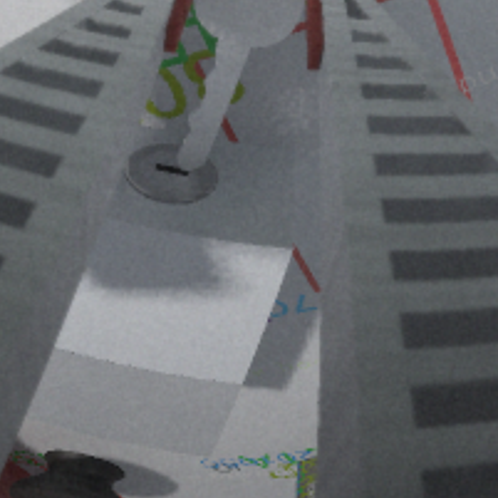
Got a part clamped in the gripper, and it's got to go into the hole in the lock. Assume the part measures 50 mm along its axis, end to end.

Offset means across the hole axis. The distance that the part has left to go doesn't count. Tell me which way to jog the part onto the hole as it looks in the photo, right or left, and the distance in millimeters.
Left, 2.3 millimeters

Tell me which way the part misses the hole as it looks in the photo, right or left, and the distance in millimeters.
Right, 2.3 millimeters

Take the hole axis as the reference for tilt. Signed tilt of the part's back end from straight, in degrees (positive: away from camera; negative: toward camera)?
+4°

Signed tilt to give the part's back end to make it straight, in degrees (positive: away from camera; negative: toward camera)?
-4°

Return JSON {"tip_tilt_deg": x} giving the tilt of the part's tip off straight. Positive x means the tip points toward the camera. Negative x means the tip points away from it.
{"tip_tilt_deg": 4}

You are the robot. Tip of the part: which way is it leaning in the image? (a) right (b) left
b

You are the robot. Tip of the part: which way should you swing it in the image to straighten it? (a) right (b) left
a

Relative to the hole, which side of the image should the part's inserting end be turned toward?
Right
